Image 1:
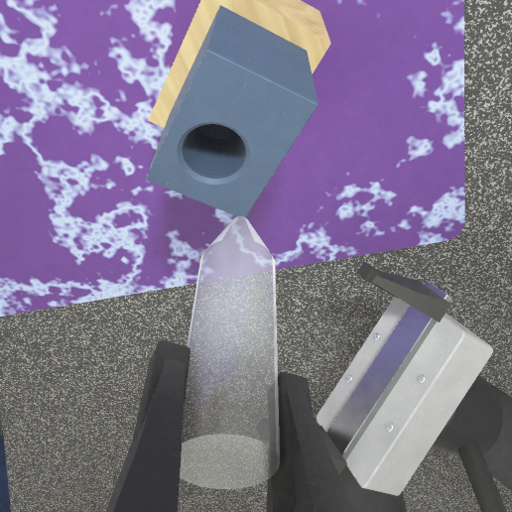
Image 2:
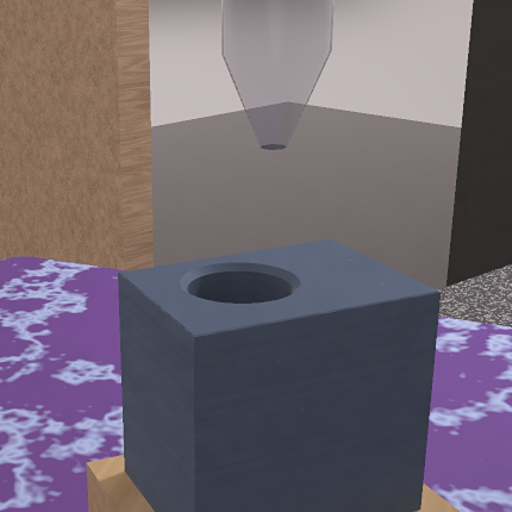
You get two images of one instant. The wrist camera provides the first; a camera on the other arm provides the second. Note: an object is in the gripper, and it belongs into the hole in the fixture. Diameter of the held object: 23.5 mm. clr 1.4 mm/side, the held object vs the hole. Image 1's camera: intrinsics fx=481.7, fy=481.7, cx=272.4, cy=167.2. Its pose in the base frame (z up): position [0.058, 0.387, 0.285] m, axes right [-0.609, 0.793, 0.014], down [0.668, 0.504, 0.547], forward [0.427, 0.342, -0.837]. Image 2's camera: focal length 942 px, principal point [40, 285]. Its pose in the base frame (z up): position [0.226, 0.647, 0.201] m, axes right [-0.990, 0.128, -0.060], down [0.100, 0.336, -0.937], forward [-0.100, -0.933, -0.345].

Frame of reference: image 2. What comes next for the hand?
Shift the object 7 mm left and 11 mm away from the camera. Then guide it straight in.
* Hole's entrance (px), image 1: [213, 154]
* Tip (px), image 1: [240, 222]
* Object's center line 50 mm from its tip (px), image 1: [232, 345]
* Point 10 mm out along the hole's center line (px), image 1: [211, 168]
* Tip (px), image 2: [273, 147]
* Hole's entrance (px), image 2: [239, 281]
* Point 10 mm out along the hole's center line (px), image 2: [240, 244]
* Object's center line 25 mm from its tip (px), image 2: [276, 32]
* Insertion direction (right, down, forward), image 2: [0.06, 0.94, 0.35]
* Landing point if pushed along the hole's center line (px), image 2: [269, 298]
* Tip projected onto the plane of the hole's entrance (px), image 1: [244, 165]
